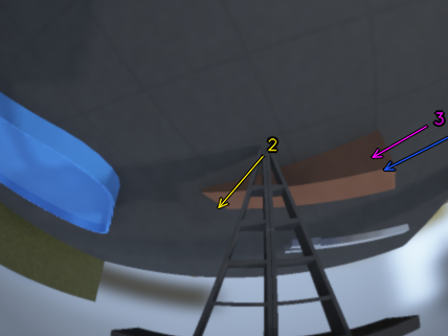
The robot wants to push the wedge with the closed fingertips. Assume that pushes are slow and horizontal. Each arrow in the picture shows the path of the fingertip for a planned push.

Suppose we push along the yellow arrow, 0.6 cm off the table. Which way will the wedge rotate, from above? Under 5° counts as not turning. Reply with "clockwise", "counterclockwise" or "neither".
counterclockwise
